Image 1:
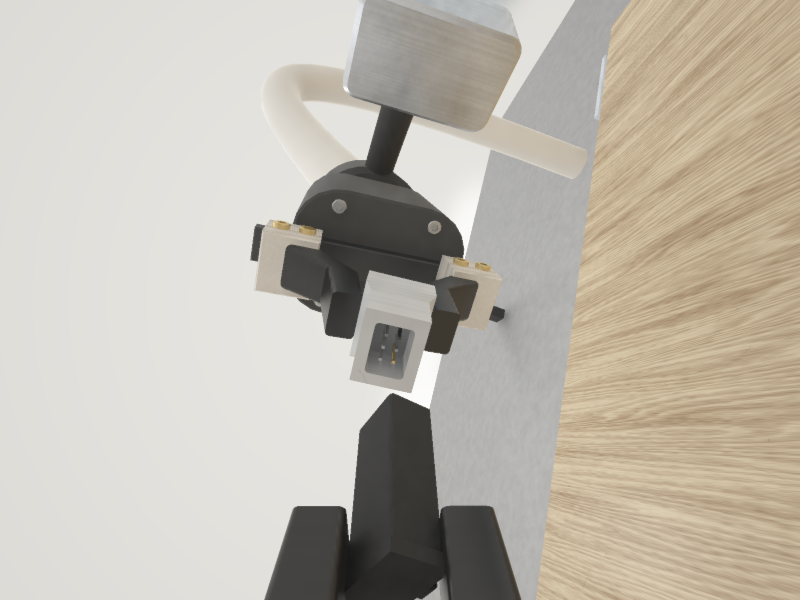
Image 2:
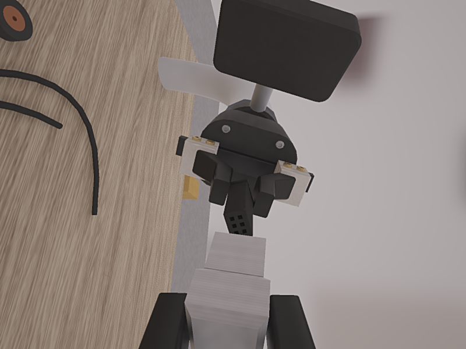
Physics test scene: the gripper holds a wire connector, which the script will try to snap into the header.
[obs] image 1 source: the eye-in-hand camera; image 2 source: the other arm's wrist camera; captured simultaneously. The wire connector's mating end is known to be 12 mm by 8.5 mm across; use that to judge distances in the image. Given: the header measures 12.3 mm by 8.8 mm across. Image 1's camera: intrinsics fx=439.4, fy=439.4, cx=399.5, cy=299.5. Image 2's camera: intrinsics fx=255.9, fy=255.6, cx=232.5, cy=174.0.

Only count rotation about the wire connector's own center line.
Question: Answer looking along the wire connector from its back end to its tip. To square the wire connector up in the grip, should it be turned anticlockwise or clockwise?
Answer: anticlockwise
